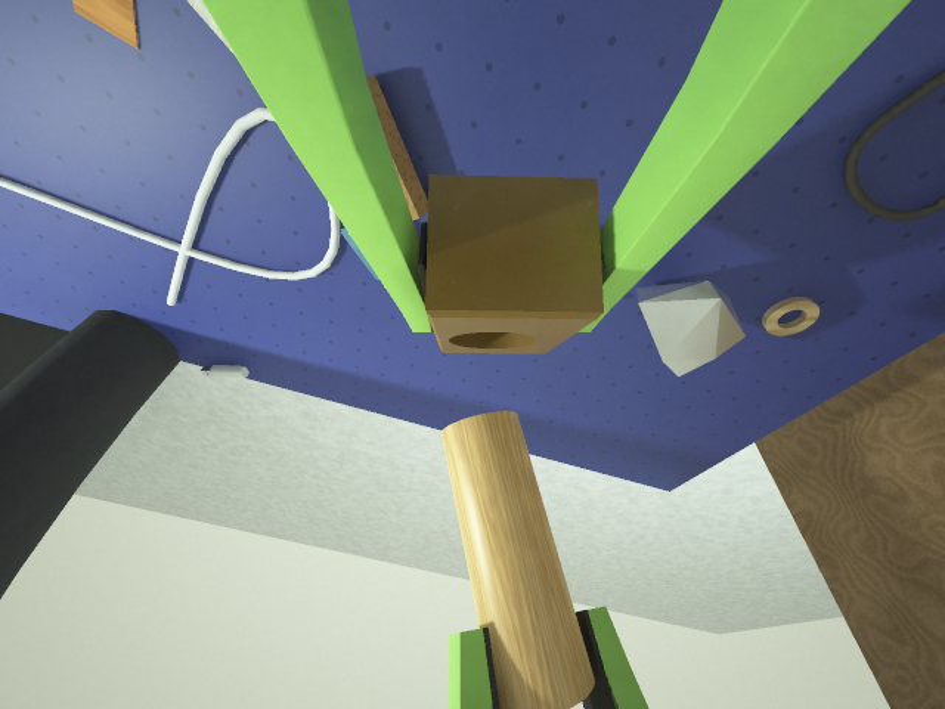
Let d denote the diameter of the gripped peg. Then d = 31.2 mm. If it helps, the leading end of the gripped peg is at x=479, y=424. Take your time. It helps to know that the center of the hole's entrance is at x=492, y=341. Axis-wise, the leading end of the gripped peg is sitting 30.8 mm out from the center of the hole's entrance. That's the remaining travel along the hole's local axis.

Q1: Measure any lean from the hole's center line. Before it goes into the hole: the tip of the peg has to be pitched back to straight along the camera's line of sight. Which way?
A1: Toward the lens
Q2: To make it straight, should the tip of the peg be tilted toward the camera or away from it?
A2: The tip should be tilted 15° toward the camera.
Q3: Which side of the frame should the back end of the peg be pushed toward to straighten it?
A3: Left
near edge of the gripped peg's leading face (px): x=476, y=415
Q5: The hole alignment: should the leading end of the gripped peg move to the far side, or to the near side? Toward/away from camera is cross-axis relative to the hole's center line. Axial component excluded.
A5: near side
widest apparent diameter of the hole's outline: 88 px
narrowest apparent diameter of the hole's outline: 17 px
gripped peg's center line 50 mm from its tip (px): x=513, y=565
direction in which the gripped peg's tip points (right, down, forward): [-0.23, -0.88, 0.41]
